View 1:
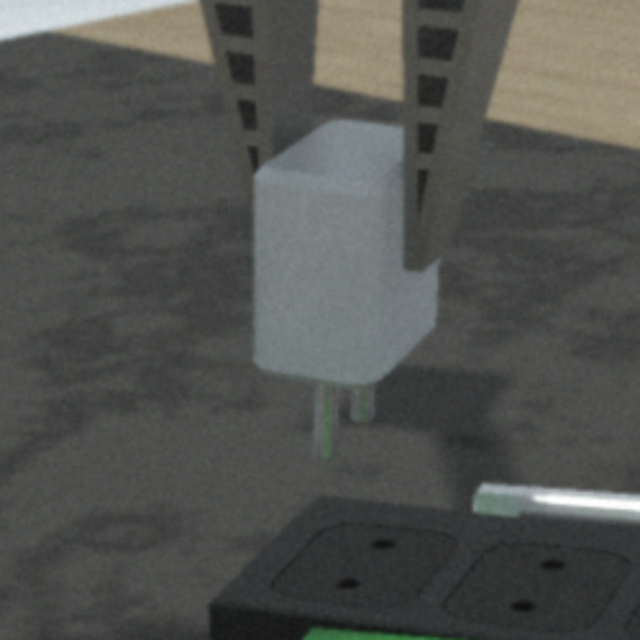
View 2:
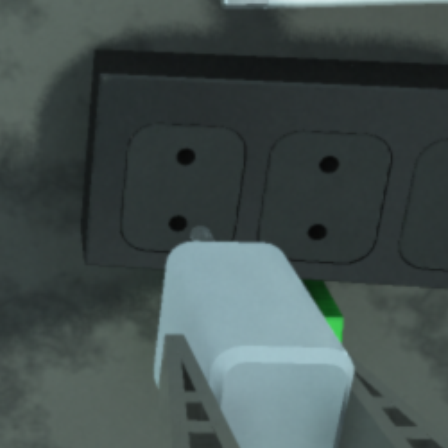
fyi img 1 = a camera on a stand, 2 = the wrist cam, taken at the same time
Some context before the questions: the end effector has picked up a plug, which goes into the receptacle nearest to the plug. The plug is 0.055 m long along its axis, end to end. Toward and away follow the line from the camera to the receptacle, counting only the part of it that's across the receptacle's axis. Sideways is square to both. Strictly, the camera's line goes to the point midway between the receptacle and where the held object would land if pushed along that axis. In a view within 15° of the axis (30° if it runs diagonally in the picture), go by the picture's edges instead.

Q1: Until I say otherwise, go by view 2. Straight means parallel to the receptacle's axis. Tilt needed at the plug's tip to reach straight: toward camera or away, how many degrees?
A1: Away, 3°
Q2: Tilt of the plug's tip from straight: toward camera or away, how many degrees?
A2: Toward, 3°
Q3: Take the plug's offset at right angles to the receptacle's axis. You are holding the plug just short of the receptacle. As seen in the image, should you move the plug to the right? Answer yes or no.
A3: Yes
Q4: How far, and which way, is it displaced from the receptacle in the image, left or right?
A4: 3.1 mm left
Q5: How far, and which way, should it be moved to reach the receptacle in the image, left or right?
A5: 3.1 mm right
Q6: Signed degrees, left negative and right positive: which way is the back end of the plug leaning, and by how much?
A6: +4°
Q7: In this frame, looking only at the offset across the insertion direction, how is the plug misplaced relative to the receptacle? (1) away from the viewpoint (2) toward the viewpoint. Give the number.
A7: 1
